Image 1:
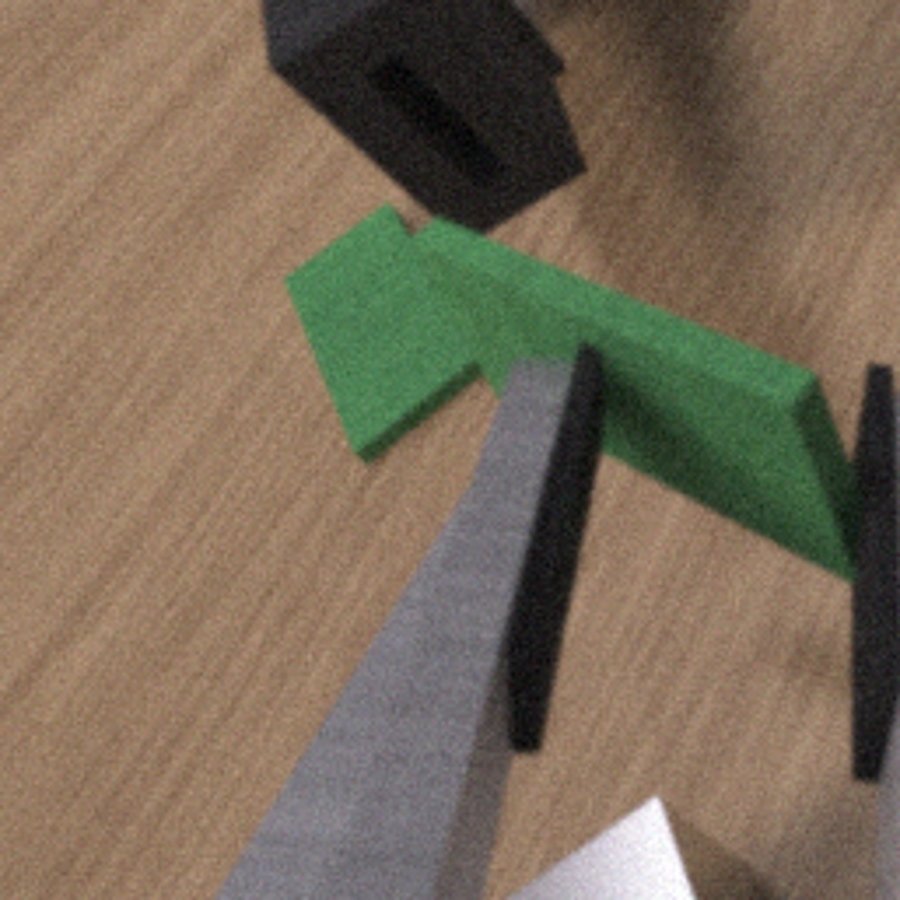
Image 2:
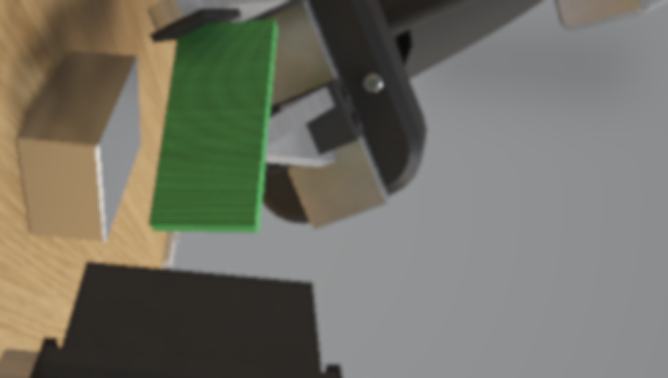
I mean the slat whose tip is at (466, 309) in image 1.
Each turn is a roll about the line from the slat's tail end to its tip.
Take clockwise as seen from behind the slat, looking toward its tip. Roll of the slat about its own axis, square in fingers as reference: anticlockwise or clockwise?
anticlockwise
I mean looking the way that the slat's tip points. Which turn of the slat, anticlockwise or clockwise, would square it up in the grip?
clockwise
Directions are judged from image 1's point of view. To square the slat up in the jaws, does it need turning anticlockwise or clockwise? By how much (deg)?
clockwise, 32°
